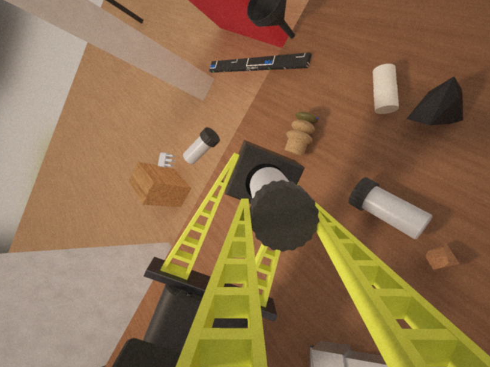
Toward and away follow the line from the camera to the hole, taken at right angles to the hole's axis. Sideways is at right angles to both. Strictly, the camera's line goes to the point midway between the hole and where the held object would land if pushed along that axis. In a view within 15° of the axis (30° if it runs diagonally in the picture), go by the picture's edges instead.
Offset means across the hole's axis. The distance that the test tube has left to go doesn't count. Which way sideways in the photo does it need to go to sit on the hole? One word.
left
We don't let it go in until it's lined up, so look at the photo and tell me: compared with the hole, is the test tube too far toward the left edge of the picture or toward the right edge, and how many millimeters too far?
Toward the right edge, 1.1 mm
